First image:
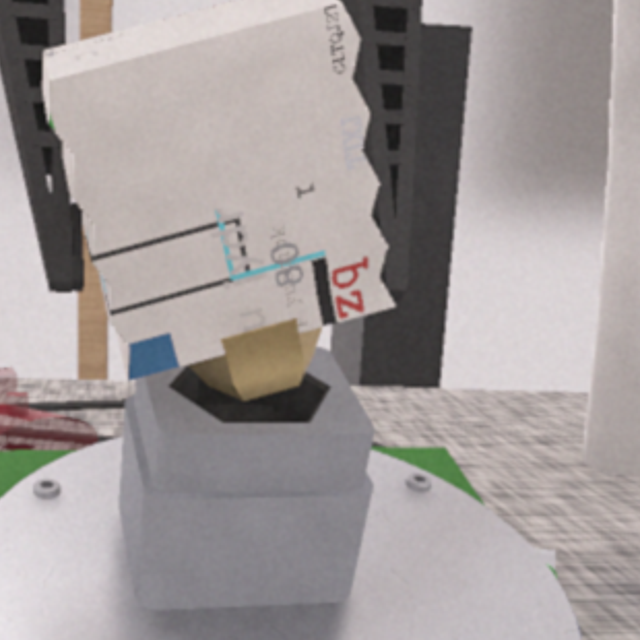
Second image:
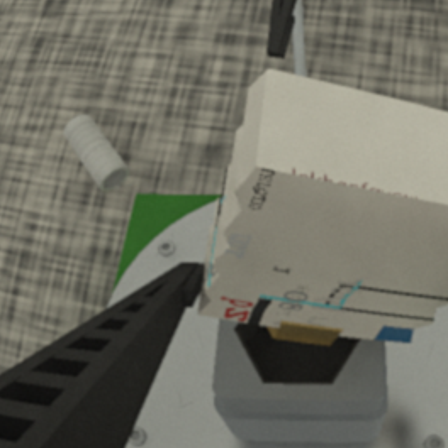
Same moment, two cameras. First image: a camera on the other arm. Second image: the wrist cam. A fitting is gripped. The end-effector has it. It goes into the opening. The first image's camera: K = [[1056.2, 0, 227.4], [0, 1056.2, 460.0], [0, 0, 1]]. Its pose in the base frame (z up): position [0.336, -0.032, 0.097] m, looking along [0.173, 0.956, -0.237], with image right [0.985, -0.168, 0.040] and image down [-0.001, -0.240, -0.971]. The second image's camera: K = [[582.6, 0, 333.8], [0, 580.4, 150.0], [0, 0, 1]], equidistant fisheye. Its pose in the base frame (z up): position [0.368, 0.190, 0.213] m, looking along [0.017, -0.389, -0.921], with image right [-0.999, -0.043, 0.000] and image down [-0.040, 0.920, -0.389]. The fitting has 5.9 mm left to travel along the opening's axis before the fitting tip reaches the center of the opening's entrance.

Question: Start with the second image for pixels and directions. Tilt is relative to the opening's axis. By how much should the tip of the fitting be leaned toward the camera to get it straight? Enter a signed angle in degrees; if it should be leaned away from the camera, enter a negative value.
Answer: 3°

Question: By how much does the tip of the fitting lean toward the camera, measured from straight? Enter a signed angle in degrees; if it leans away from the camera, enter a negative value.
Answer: -3°

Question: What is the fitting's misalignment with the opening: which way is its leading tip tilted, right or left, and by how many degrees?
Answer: Left, 18 degrees

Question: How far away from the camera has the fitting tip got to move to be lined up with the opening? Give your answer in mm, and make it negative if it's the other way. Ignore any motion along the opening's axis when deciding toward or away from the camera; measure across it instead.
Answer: -4

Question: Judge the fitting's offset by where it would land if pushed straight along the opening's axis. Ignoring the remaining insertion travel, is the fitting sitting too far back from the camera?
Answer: Yes.
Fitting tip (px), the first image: (260, 370)
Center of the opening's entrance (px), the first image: (251, 386)
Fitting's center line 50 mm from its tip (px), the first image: (206, 121)
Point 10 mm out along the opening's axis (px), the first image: (257, 342)
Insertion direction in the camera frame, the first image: [-0.10, 0.85, 0.52]
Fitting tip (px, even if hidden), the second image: (297, 306)
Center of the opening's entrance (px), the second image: (299, 330)
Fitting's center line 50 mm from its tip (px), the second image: (366, 196)
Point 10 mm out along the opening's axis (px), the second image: (297, 314)
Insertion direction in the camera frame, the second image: [0.00, 0.66, 0.75]
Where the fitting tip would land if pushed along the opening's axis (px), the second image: (298, 316)
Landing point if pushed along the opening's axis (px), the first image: (257, 396)
